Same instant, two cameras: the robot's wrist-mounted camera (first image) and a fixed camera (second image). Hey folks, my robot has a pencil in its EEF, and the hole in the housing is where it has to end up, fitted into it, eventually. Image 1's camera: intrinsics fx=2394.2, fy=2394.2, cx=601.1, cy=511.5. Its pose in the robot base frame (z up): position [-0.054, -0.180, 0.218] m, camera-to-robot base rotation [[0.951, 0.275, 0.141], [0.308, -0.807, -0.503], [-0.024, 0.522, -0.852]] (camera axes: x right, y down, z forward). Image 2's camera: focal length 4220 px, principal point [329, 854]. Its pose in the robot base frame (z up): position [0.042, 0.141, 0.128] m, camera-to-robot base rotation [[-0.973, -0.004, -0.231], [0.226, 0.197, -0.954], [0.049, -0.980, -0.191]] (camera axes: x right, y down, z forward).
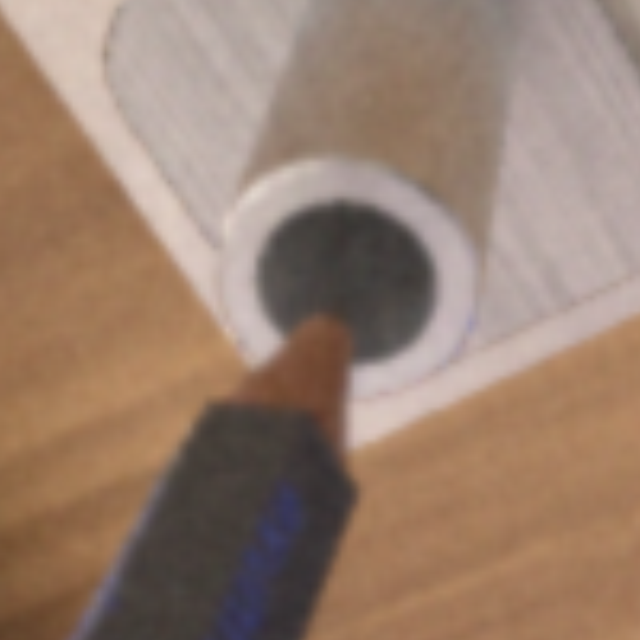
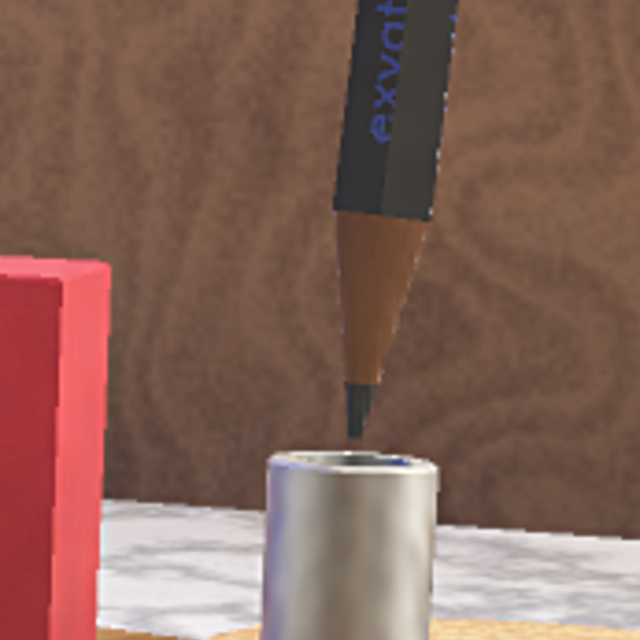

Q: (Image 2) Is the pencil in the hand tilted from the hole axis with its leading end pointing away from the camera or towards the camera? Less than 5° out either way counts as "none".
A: none
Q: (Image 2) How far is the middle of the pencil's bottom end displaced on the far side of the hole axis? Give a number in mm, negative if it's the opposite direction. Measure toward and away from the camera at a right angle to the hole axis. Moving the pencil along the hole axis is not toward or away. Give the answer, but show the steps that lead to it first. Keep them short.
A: Image 2: leading end at [354, 438], hole at [353, 460]
Image 1: leading end at [343, 301], hole at [346, 284]
Let g be the gap along the axis, d the offset away from image 2's camera, and s the offset to the right in image 2
s ≈ 0.0 mm
In image 2 it looks 2.0 mm out along the axis: 1.0 g + 0.1 d = 2.0
In image 1 it looks 1.0 mm out along the axis: 0.46 g + 0.86 d - 0.24 s = 1.0
Solving: g = 2.0 mm, d = 0.1 mm
Final answer: 0.1
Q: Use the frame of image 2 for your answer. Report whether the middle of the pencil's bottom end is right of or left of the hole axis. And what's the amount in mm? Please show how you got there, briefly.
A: Leading end at [354, 438], hole at [353, 460]
Gap along the axis ≈ 2.0 mm
Pushed straight in, it lands at [353, 460]
Its miss has a component of 0.3 px left
Scale that way ≈ 10.59 px/mm
Offset = 0.3 / 10.59 = 0.0 mm
Final answer: 0.0 mm
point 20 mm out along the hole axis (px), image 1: [303, 451]
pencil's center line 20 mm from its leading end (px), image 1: [265, 472]
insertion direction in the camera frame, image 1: [0.02, -0.52, 0.85]
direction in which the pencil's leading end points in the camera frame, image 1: [0.11, -0.52, 0.85]
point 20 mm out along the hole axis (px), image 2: [364, 246]
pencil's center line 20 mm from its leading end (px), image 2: [380, 225]
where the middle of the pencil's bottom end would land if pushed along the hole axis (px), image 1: [346, 285]
